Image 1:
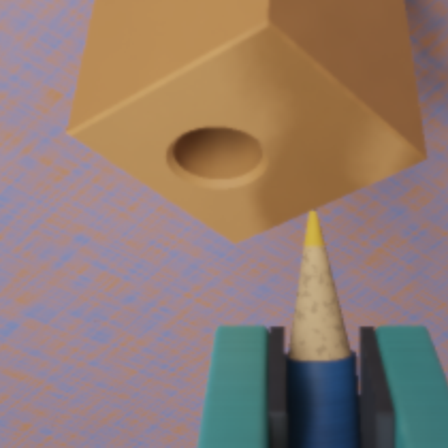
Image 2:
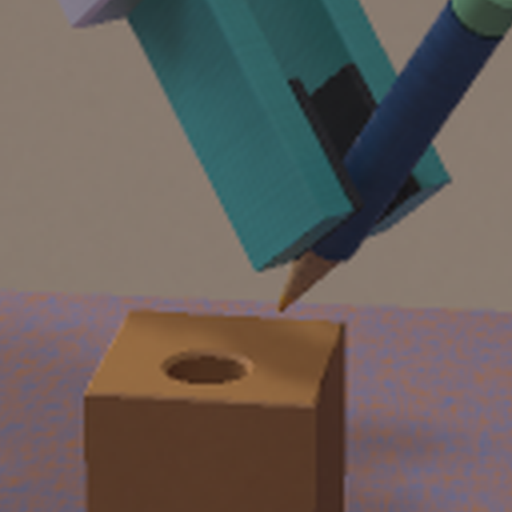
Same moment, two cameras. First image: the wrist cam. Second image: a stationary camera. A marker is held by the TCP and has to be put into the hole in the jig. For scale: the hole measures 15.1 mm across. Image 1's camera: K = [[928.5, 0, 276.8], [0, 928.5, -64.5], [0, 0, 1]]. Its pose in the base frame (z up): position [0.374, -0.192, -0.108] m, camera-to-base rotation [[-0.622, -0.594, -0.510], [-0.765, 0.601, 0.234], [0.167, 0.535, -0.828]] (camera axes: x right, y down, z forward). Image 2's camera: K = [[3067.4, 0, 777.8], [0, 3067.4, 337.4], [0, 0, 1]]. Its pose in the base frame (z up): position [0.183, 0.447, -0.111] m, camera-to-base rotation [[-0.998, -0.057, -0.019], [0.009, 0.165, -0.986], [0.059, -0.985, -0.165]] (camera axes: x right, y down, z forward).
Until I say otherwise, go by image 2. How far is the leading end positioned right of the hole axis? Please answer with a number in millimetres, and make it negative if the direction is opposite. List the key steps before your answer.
Leading end at (279, 310), hole at (207, 366)
Gap along the axis ≈ 8.1 mm
Pushed straight in, it lands at (279, 349)
Its miss has a component of 72.5 px right
Scale that way ≈ 5.32 px/mm
Offset = 72.5 / 5.32 = 13.6 mm
=> 13.6
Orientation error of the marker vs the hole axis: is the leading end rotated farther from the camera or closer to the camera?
farther
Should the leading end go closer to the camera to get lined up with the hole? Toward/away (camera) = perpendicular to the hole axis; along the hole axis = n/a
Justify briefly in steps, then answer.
Image 2: leading end at (279, 310), hole at (207, 366)
Image 1: leading end at (312, 210), hole at (217, 158)
Let g be the gap along the axis, d the offset away from image 2's camera, and s the offset to the right in image 2
s ≈ 13.6 mm
In image 2 it looks 10.7 mm out along the axis: 0.92 g + 0.38 d = 10.7
In image 1 it looks 7.5 mm out along the axis: 0.81 g - 0.46 d + 0.36 s = 7.5
Solving: g = 8.1 mm, d = 8.6 mm
=> yes
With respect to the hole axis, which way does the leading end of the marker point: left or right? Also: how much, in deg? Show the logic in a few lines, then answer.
Leading end at (279, 310)
50 mm back along its center line: (394, 139)
If it were straight, that would be at (279, 59)
The difference has a component of 112.5 px right
At about 5.5 px/mm, that's 112.5 / 5.5 = 20.5 mm
Its tail end leans asin(20.5 / 50) = 24° that way, so its leading end points left
=> left, 24 degrees
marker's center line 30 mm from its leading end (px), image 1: (322, 413)
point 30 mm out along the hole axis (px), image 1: (207, 333)
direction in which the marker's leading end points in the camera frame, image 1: [-0.04, -0.97, 0.25]
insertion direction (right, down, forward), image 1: [0.00, -0.65, 0.76]
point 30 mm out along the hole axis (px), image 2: (205, 217)
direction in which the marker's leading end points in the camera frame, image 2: [-0.52, 0.61, 0.60]
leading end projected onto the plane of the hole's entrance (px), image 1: (311, 168)
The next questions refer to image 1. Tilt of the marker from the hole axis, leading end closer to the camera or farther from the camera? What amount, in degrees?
closer, 35 degrees
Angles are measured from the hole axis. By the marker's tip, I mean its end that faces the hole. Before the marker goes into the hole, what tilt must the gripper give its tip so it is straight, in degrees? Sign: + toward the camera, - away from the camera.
-35°
